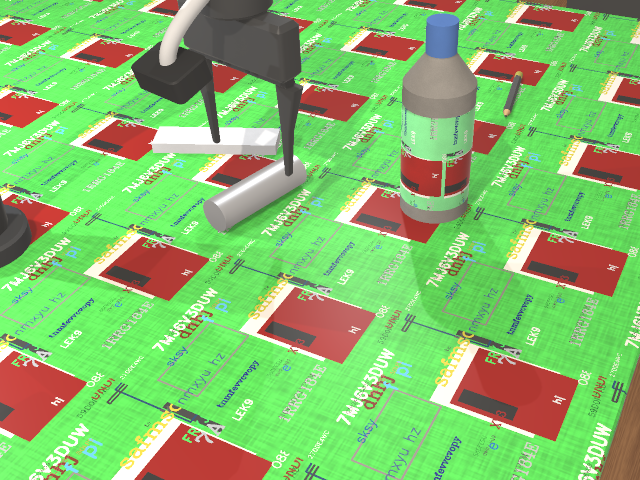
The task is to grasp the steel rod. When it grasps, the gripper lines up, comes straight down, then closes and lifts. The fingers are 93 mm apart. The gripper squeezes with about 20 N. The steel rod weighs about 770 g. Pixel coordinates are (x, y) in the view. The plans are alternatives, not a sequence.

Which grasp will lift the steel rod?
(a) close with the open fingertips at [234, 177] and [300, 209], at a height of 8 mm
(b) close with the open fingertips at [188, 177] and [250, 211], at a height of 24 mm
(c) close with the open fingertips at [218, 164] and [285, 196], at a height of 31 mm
(a)
